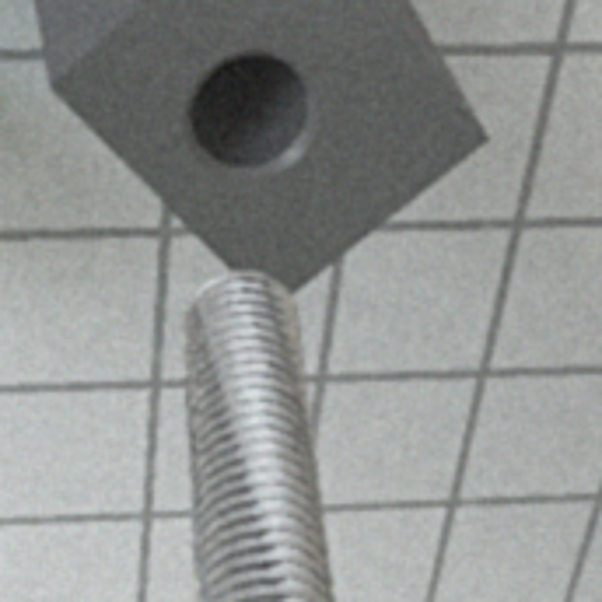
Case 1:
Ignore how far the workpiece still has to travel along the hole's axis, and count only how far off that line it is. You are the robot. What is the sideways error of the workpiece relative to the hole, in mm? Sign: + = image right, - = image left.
-8 mm

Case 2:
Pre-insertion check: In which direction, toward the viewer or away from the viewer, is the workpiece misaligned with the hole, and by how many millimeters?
Away from the viewer, 6 mm

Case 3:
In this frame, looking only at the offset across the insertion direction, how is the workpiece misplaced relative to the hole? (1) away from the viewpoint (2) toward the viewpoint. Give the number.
1

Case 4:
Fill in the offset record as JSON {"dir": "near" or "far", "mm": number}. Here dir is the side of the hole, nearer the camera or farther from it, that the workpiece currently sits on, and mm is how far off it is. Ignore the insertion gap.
{"dir": "far", "mm": 6}

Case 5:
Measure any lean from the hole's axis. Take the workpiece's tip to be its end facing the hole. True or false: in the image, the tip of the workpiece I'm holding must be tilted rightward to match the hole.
False

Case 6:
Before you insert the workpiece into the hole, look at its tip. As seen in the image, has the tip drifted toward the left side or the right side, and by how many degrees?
The right side, 6.7 degrees
